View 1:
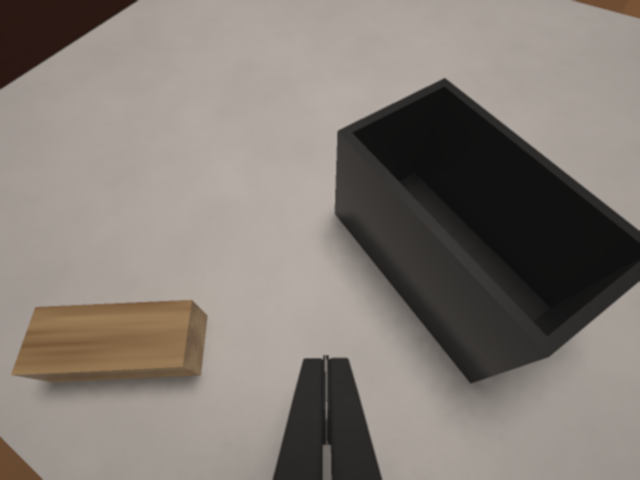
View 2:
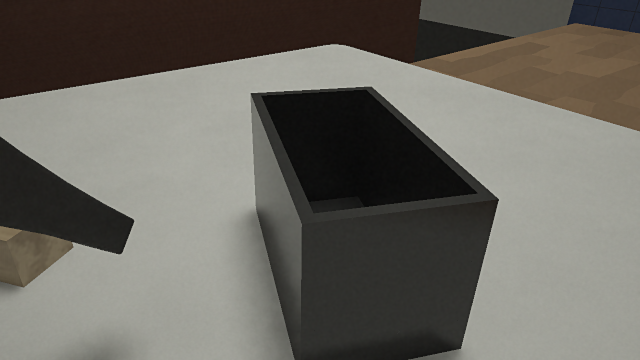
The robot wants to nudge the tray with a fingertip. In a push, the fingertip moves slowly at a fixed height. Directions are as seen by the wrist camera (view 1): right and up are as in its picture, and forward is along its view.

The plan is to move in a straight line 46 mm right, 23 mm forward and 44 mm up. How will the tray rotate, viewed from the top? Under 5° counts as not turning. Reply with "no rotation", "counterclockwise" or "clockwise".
no rotation

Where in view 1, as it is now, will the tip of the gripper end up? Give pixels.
(446, 233)

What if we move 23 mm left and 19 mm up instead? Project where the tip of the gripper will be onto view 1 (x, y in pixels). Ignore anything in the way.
(253, 310)

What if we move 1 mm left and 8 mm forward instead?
(322, 361)

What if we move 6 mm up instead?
(326, 351)
